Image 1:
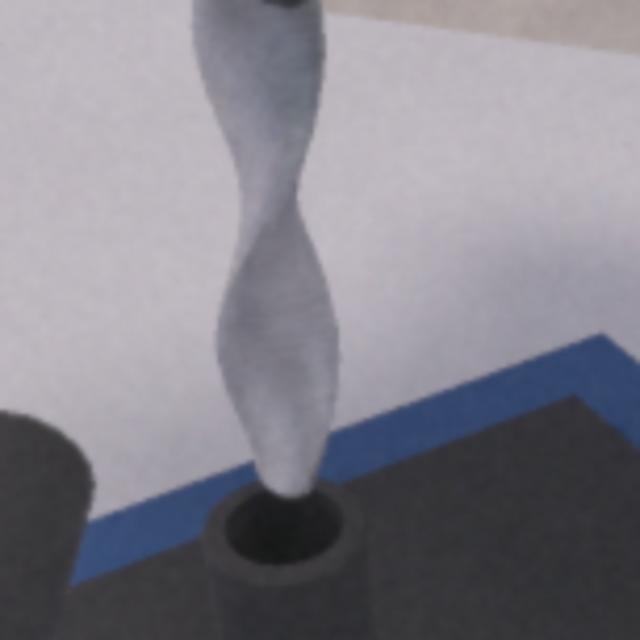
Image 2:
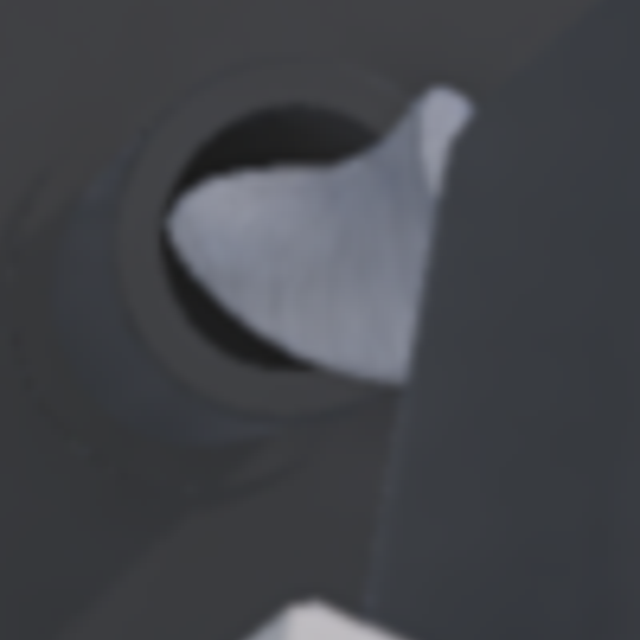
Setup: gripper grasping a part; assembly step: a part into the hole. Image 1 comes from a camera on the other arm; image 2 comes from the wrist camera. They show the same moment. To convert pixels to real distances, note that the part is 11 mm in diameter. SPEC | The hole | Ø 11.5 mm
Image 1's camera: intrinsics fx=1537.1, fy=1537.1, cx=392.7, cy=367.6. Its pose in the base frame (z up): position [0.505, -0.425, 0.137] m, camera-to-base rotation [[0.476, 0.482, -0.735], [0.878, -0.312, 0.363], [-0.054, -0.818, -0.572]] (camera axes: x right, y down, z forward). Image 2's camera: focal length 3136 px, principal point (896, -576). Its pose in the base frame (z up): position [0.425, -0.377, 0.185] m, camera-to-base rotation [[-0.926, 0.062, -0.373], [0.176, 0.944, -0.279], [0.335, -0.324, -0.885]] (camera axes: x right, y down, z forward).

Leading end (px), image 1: (285, 471)
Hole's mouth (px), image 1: (284, 524)
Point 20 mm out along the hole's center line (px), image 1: (262, 350)
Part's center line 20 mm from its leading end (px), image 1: (272, 262)
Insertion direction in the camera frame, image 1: [0.05, 0.82, 0.57]
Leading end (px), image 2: (295, 231)
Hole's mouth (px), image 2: (293, 235)
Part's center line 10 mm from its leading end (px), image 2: (391, 234)
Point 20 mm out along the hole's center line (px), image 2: (379, 186)
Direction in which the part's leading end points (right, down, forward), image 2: [-0.53, 0.20, 0.82]
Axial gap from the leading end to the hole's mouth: 7.1 mm
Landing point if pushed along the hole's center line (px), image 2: (268, 246)
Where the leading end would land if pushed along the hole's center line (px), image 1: (292, 530)
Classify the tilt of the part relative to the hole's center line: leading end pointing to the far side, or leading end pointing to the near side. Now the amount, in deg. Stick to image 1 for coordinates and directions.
Near side, 13.6 degrees
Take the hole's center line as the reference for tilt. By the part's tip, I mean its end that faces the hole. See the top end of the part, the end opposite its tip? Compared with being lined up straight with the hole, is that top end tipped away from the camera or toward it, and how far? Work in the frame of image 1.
Away from the camera, 13.6 degrees.
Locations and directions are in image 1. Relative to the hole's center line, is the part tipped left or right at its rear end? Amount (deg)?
Right, 3.2 degrees
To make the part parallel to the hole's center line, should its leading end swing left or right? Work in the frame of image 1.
Right
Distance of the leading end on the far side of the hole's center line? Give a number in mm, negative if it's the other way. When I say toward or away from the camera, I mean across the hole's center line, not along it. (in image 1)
-1.0
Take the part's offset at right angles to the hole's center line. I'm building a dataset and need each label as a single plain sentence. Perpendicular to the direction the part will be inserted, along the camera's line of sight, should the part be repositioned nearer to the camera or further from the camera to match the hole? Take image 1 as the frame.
It should be repositioned further from the camera.
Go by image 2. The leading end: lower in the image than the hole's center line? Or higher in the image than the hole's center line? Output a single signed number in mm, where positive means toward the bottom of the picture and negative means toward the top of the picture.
0.5
